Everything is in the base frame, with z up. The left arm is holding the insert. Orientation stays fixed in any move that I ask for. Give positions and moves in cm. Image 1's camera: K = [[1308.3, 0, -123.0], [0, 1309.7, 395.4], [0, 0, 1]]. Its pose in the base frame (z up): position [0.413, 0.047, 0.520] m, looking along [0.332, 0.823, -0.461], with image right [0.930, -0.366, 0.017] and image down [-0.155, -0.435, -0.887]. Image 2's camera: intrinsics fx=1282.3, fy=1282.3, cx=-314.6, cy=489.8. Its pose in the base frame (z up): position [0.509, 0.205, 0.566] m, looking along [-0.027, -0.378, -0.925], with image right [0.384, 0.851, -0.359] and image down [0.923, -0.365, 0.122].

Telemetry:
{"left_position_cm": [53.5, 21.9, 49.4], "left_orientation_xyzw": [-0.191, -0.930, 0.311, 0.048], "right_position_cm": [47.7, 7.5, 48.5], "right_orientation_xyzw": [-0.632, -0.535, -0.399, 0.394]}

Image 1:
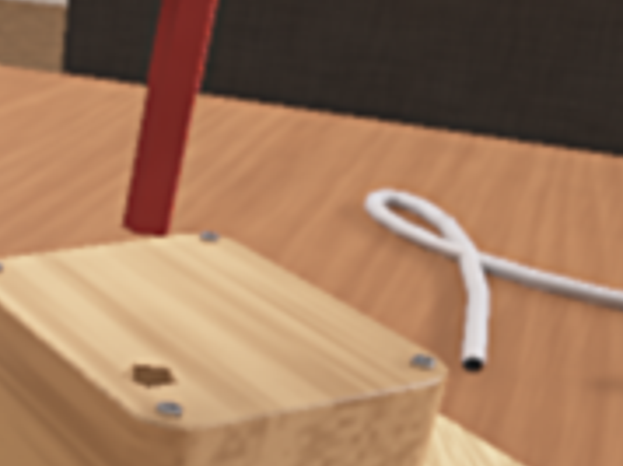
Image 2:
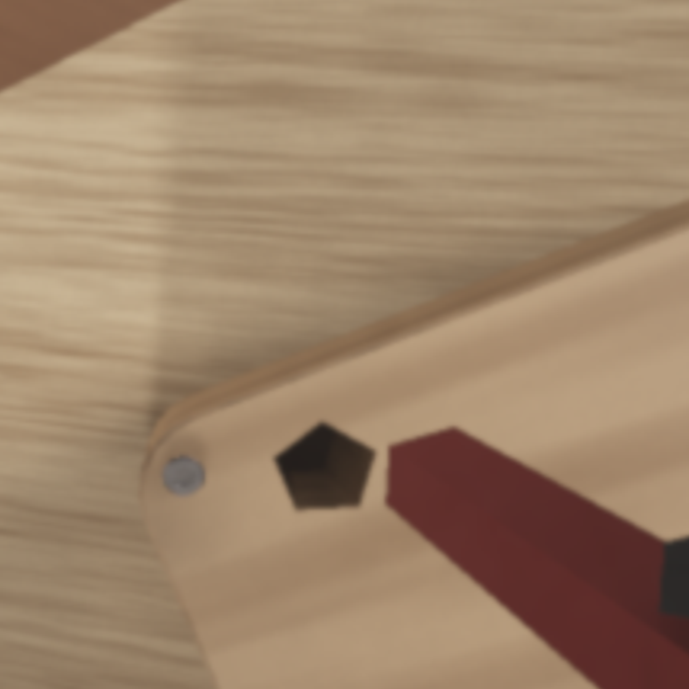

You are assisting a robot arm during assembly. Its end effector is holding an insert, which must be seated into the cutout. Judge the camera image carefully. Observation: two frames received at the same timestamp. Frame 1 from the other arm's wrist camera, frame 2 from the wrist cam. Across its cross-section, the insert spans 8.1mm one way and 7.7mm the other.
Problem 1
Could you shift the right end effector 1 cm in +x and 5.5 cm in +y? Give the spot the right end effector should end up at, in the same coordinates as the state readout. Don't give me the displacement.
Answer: [48.7, 13.0, 48.5]
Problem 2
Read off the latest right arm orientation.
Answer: [-0.632, -0.535, -0.399, 0.394]
